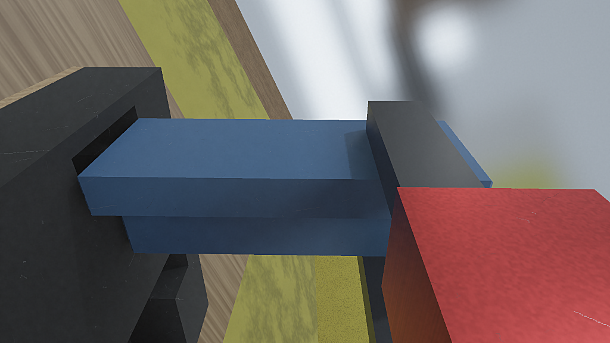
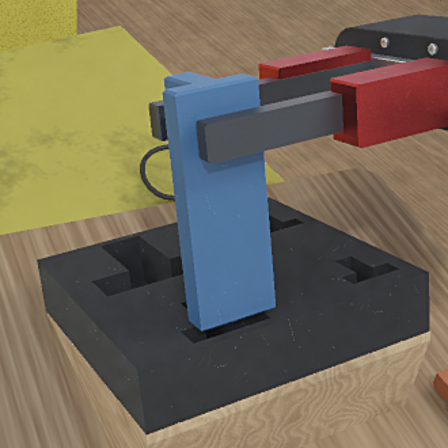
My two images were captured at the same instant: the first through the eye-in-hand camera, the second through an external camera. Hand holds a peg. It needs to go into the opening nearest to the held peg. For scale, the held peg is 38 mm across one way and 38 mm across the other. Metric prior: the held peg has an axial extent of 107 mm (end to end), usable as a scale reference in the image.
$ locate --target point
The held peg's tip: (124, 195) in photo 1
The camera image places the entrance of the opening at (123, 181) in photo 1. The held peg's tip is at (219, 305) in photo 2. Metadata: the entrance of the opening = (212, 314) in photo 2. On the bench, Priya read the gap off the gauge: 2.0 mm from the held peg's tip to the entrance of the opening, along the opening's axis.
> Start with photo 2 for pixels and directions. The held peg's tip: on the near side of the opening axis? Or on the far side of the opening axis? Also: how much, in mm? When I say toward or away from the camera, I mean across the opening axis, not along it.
4 mm to the far side
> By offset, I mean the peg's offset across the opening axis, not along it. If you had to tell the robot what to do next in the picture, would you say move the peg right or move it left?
I'd say move it left.
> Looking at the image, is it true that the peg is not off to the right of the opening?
No
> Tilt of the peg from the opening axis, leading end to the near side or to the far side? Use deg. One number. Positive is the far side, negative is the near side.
0
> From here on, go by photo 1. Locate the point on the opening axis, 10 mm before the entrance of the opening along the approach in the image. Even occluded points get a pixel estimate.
(153, 182)
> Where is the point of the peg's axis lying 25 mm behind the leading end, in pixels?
(201, 196)
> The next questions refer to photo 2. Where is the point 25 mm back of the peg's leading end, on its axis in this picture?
(214, 256)
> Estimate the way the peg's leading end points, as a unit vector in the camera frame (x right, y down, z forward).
[0.11, 0.94, 0.33]
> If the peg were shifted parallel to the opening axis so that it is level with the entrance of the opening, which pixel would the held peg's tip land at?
(219, 309)
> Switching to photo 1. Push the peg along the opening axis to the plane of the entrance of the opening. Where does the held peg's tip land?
(118, 195)
